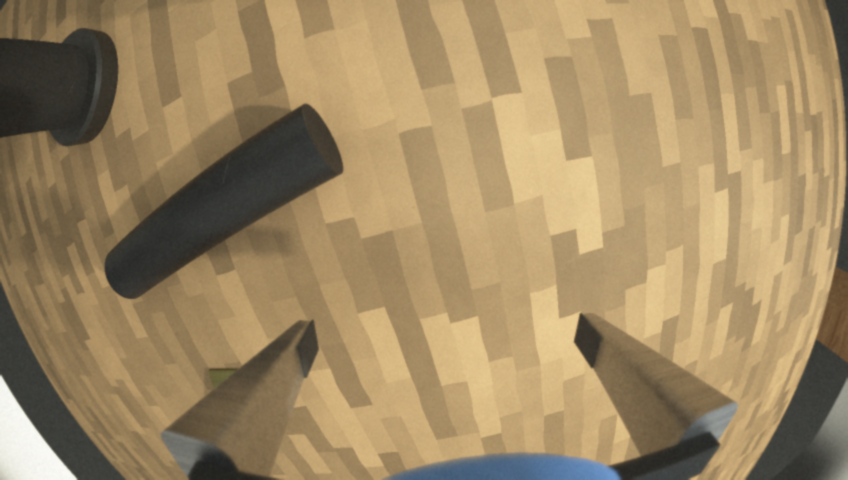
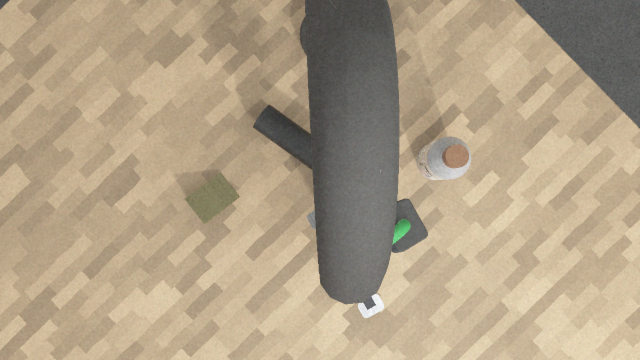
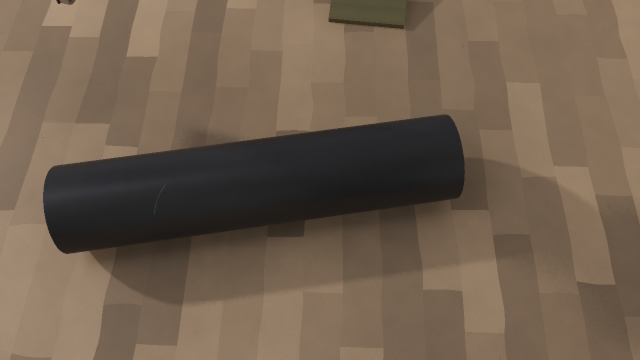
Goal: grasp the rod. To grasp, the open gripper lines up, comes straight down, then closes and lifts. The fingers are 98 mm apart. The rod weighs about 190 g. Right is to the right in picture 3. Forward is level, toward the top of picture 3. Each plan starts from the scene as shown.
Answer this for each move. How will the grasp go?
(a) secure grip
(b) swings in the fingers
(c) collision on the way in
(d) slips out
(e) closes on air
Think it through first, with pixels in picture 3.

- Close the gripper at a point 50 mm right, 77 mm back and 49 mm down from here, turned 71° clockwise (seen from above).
Open fingertips: (104, 94) and (70, 300)
Their height above the table: 32 mm
Way in: clear.
The fingers overlap it by 8 mm from their tips.
They meet a corner or a slope.
That's too steep for friction to hold.
Answer: d

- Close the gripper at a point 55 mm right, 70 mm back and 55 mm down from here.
Open fingertips: (10, 153) and (210, 206)
Their height above the table: 25 mm
Way in: a finger hits the rod at (211, 179).
Answer: c

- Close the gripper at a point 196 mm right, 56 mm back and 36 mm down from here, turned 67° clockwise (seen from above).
Open fingertips: (407, 39) and (459, 234)
Their height above the table: 45 mm
Way in: clear.
Between the pads: nothing. They close 5 mm short of it.
Answer: e
